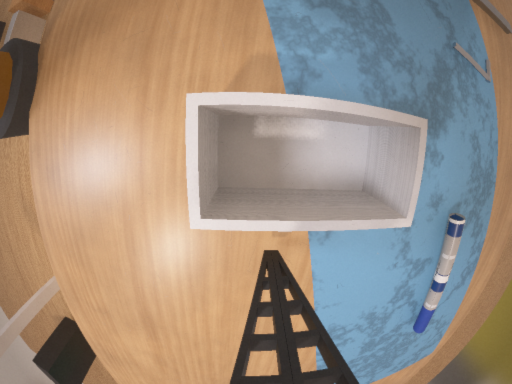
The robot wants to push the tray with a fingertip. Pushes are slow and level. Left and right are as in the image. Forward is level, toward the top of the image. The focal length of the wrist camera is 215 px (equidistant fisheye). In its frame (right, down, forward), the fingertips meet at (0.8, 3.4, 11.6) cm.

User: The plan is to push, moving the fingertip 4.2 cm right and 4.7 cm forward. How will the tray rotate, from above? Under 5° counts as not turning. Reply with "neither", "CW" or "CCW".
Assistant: CCW

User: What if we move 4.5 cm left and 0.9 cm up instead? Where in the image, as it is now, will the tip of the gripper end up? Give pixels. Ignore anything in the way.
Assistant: (186, 261)
